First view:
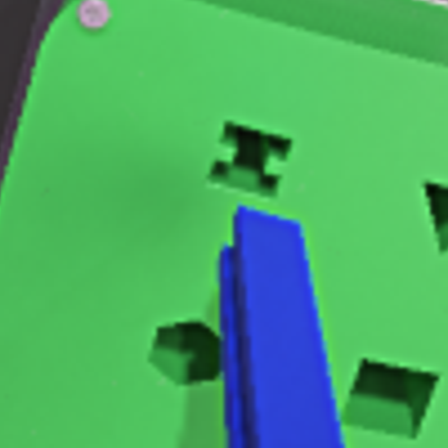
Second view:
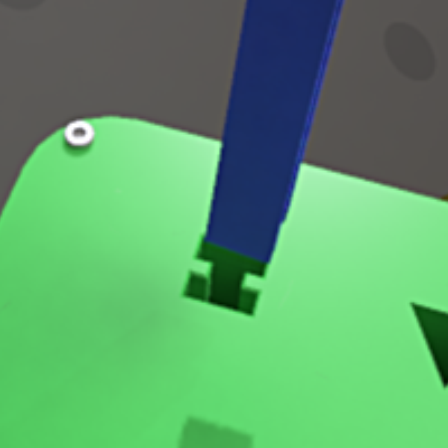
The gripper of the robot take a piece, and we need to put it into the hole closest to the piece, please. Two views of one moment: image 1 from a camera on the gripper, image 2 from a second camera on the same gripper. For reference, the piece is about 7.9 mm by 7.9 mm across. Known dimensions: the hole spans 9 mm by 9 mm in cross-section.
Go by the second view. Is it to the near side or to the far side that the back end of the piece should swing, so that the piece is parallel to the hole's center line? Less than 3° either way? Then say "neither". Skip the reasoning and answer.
neither

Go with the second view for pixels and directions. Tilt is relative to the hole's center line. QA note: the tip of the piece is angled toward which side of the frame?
Left

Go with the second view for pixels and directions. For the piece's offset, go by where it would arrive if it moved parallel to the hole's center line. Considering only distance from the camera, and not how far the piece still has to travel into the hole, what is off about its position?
It is too close to the camera

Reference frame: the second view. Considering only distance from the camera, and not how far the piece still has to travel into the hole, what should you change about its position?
Move it farther from the camera
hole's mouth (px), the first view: (249, 161)
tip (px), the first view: (258, 241)
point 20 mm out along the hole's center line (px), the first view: (248, 217)
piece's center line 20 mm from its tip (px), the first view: (267, 314)
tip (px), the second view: (247, 224)
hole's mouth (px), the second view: (226, 274)
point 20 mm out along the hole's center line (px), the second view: (237, 184)
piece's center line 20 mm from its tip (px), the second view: (270, 121)
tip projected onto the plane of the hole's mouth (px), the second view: (236, 303)
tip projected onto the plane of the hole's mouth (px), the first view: (258, 189)

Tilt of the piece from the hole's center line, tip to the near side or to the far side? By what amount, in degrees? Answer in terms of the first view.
near side, 1°

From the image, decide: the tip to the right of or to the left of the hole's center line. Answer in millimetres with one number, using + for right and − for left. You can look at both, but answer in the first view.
1.3
